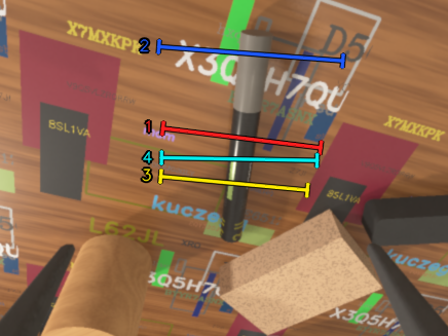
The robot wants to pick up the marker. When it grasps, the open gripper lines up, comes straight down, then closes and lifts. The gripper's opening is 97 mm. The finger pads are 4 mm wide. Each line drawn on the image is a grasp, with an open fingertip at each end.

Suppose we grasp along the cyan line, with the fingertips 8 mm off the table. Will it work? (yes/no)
yes
